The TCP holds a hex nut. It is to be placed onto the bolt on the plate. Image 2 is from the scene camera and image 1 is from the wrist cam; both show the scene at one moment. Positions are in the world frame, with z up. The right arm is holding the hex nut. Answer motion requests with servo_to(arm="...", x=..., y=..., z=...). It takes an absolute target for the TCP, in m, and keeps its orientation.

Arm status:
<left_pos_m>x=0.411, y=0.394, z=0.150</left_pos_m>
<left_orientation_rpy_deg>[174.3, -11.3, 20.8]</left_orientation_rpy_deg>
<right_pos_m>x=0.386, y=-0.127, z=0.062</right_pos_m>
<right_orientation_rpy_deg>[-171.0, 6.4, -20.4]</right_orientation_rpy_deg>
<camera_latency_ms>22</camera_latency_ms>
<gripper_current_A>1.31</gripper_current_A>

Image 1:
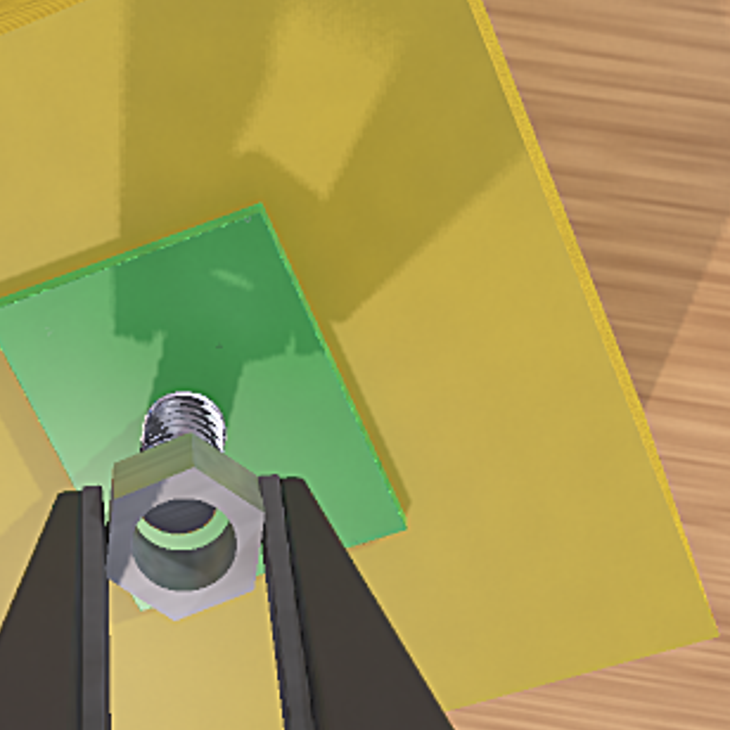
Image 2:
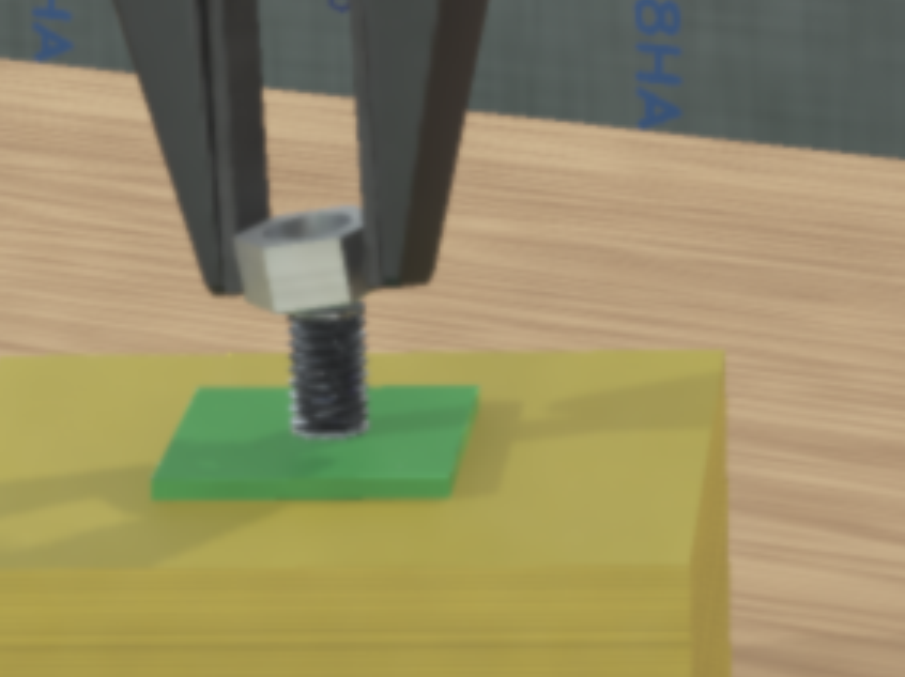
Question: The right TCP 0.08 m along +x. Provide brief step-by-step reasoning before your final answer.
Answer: Now at x=0.386, y=-0.127, z=0.062
Move by x=0.080, y=0.000, z=0.000
x: 0.386 + 0.080 = 0.466
y: -0.127 + 0.000 = -0.127
z: 0.062 + 0.000 = 0.062
Answer: servo_to(arm="right", x=0.466, y=-0.127, z=0.062)
